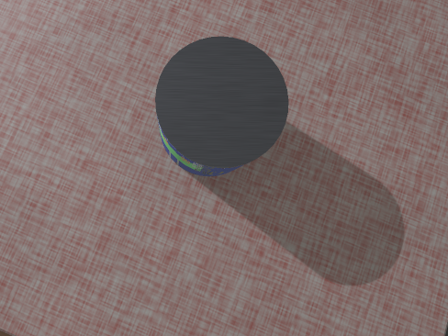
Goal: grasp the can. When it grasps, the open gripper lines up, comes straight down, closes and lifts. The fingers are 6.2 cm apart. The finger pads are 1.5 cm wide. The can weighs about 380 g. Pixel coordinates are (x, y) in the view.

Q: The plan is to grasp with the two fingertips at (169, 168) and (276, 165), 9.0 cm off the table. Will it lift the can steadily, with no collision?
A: No
